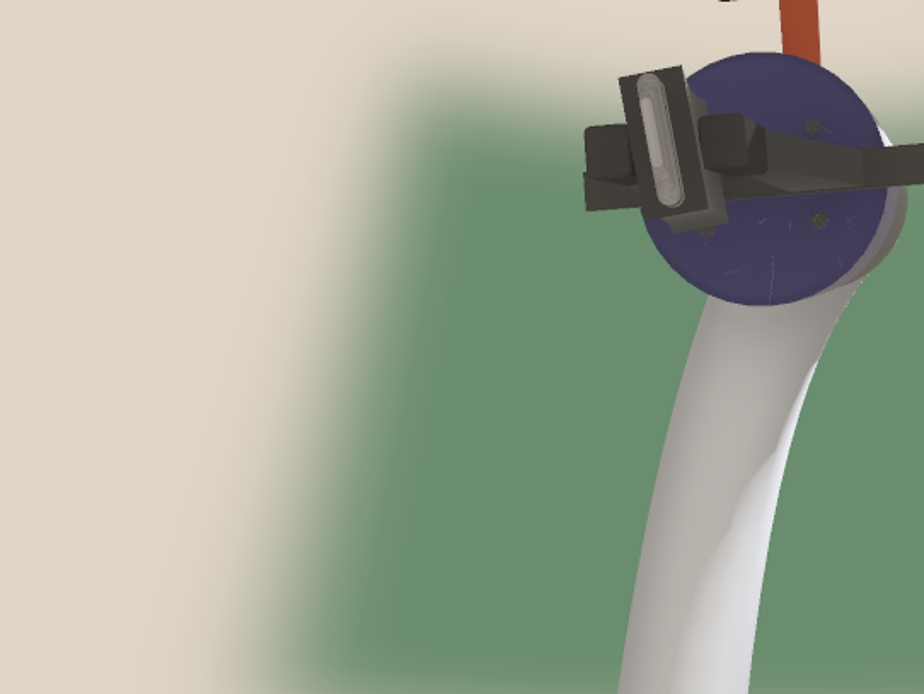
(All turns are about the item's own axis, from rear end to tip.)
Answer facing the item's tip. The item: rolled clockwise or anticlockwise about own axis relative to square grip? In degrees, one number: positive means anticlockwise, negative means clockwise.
7
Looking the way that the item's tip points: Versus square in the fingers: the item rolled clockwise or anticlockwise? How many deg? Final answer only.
7 degrees clockwise
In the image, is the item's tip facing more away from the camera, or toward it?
Toward
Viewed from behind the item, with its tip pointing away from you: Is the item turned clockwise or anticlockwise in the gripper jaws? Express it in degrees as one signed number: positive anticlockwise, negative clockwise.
-7
